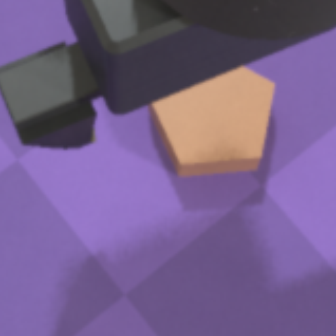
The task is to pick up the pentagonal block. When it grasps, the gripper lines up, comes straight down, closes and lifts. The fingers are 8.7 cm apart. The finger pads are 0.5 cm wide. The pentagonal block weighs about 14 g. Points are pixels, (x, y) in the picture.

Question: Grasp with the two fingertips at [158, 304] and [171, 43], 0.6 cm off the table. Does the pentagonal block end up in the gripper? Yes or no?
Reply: No
